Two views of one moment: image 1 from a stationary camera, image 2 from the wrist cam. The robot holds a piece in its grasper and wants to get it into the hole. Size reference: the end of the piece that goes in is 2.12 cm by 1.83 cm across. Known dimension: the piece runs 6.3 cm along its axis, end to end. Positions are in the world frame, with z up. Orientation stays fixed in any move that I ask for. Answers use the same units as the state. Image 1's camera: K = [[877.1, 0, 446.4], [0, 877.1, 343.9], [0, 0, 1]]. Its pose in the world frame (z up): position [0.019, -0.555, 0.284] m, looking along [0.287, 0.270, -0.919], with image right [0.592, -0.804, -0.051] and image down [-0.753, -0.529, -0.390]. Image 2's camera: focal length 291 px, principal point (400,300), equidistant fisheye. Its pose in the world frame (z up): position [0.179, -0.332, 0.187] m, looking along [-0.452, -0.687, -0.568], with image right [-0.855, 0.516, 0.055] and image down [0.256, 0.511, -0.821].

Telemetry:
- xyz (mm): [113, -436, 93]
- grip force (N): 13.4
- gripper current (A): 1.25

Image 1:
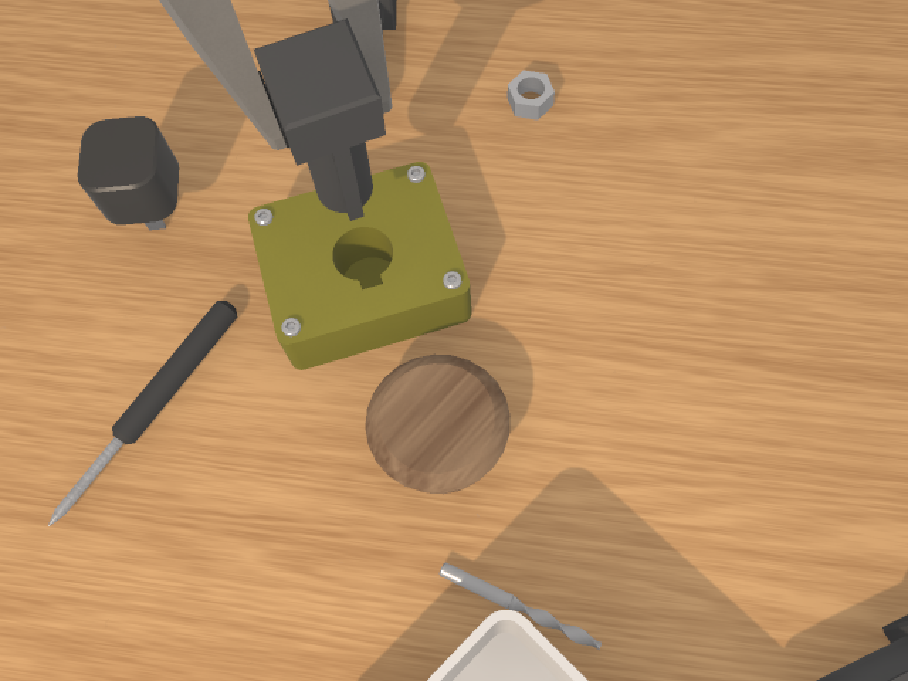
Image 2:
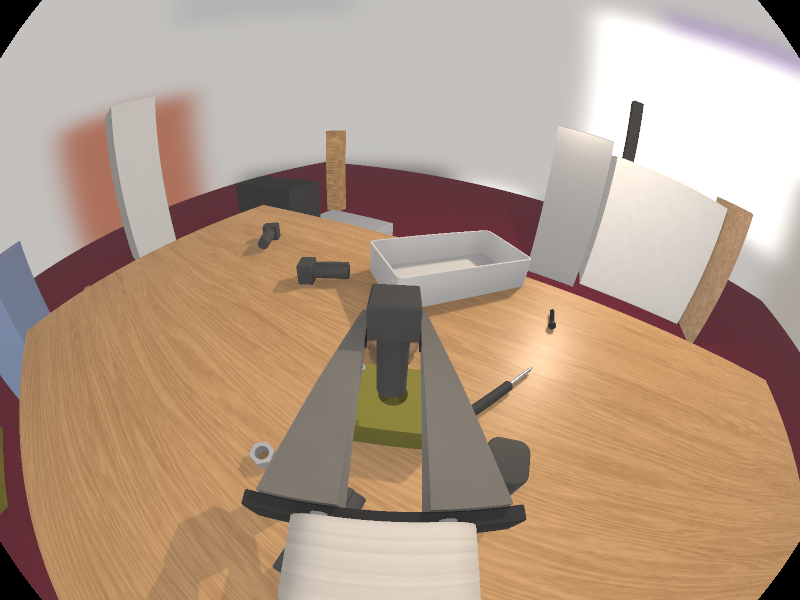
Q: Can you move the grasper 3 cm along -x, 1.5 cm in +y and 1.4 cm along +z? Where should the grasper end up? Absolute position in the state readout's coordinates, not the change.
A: [83, -421, 107]
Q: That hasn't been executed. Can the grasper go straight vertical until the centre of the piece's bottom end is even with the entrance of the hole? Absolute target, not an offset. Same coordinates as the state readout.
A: [113, -436, 70]
